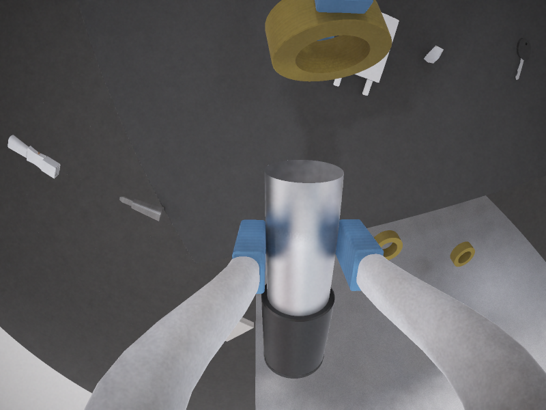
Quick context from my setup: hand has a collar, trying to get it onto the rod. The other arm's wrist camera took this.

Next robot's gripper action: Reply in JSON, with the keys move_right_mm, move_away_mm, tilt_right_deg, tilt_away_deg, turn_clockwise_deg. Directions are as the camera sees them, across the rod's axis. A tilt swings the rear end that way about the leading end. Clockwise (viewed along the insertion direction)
{"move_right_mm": -8.6, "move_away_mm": -12.1, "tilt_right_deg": 13, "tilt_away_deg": -22, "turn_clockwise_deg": 0}
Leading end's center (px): (333, 56)
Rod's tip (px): (304, 169)
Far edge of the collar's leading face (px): (335, 79)
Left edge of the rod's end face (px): (265, 168)
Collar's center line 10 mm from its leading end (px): (326, 32)
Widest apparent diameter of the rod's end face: 79 px
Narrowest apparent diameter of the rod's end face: 23 px
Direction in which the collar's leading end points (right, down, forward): [0.16, 0.99, -0.01]
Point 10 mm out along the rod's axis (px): (305, 138)
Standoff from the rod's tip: 37.3 mm
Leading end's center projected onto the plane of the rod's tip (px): (330, 161)
